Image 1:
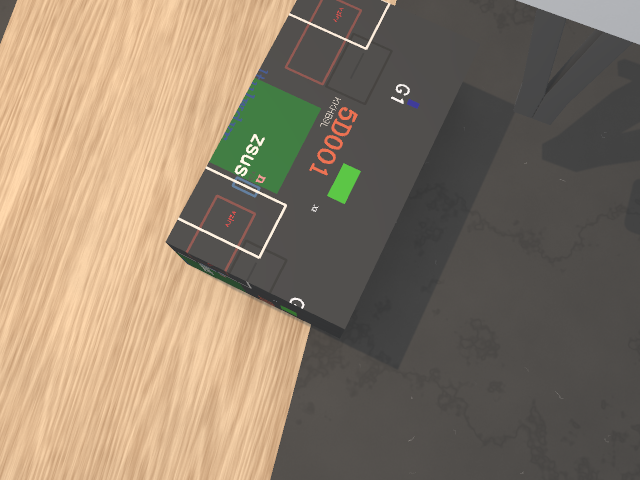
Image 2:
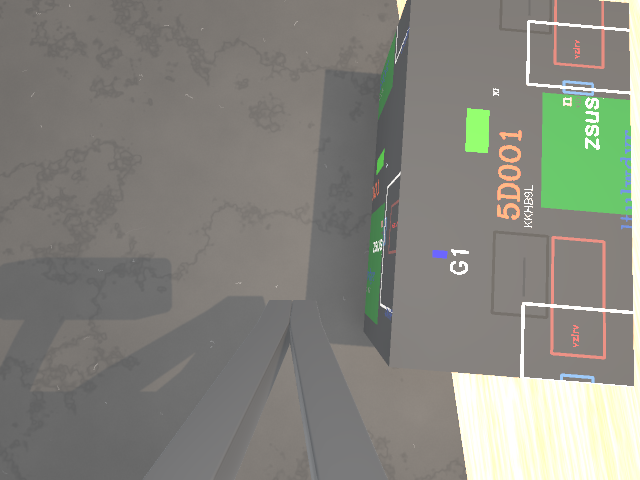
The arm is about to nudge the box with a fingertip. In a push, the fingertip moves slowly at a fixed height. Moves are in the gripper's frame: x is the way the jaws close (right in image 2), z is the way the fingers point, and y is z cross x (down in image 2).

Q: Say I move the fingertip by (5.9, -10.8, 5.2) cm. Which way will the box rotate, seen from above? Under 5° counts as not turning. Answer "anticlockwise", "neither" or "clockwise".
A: clockwise
